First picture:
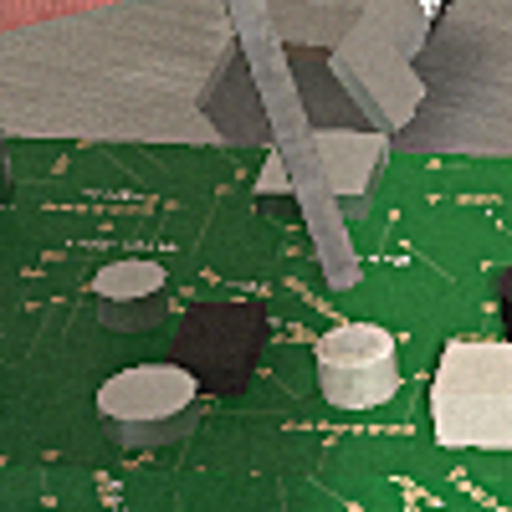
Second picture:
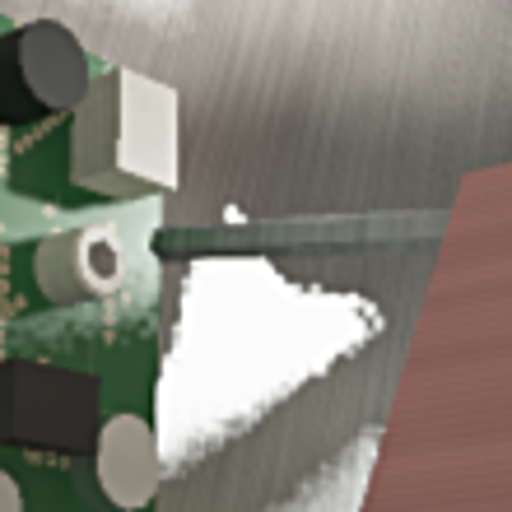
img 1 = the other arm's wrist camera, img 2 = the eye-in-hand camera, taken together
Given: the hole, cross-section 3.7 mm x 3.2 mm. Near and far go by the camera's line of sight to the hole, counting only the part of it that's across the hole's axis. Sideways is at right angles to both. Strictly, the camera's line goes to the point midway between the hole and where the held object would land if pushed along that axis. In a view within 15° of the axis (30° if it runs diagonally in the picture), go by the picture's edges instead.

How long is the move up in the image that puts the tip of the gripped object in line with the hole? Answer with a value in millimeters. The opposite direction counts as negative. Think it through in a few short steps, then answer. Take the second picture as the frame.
Tip at (160, 243), hole at (102, 259)
Gap along the axis ≈ 6.6 mm
Pushed straight in, it lands at (102, 259)
Its miss has a component of 0.3 px up in the image
Scale that way ≈ 12.0 px/mm
Offset = 0.3 / 12.0 = 0.0 mm
Answer: 0.0
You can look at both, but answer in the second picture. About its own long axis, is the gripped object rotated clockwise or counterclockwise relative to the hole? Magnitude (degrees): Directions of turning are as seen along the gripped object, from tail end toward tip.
Can't tell exactly from this view: probably between 29° clockwise and 13° counterclockwise. A closer look or another angle would help.
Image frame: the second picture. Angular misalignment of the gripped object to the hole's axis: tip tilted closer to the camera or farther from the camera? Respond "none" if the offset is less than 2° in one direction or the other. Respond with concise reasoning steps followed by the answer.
If it were straight, the gripped object would be seen about 50° from end-on
It's seen about 43° from end-on
Its tail end leans 50 - 43 = 7° closer to the camera, so its tip points farther from the camera
Answer: farther
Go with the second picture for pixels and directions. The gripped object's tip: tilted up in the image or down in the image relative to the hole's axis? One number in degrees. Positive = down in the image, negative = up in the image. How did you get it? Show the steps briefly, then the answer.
Tip at (160, 243)
20 mm back along its center line: (349, 235)
If it were straight, that would be at (360, 190)
The difference has a component of 40.1 px down in the image
At about 13.66 px/mm, that's 40.1 / 13.66 = 2.9 mm
Its tail end leans asin(2.9 / 20) = 8° that way, so its tip points up in the image
Answer: -8
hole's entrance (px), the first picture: (354, 342)
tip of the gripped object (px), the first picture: (345, 281)
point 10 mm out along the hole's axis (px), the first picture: (340, 249)
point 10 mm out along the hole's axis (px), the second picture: (192, 235)
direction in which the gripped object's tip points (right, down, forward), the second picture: [-0.75, 0.09, 0.66]
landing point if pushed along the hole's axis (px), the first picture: (354, 342)
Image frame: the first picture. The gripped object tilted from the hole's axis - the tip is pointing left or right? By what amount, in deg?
9° right
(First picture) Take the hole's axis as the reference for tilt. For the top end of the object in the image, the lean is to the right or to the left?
left
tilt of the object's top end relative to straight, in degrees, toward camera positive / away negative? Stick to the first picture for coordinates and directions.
-6°
